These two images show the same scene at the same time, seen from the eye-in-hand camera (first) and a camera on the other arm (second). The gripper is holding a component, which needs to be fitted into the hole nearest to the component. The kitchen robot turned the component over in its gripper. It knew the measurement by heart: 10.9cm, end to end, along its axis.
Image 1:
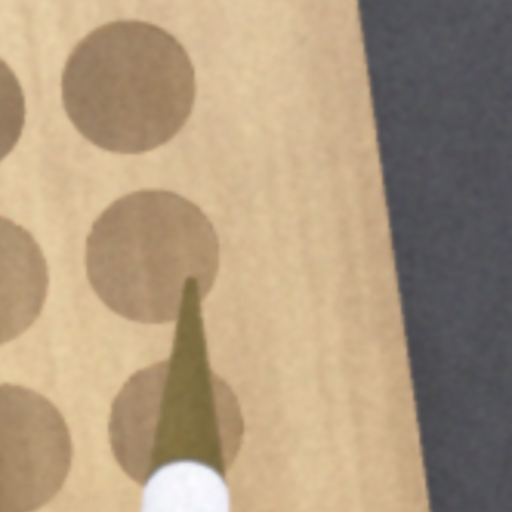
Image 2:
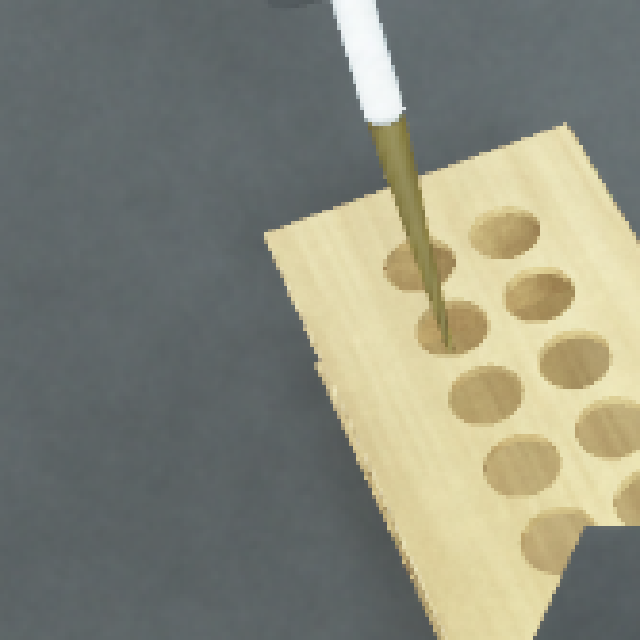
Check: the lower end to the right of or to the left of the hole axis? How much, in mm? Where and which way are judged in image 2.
left, 3.2 mm

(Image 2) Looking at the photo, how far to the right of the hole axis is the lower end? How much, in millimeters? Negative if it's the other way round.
-3.2

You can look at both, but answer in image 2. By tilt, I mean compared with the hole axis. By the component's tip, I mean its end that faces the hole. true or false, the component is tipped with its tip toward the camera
true

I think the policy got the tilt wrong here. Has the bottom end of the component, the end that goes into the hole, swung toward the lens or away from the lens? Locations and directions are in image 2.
toward

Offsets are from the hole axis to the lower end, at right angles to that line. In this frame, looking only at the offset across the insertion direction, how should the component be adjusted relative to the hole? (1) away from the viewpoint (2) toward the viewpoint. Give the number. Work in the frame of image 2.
2

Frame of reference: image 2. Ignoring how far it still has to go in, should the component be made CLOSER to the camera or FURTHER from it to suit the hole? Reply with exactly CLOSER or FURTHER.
CLOSER
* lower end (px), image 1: (191, 282)
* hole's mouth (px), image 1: (151, 256)
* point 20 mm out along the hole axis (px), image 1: (148, 220)
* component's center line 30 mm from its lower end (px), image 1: (186, 452)
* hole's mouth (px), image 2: (486, 394)
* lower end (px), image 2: (450, 351)
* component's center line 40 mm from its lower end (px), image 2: (378, 91)
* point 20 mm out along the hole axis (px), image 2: (463, 312)
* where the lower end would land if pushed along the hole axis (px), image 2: (460, 384)
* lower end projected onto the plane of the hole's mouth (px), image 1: (190, 294)

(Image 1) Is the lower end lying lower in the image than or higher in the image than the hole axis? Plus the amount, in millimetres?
lower, 3.2 mm
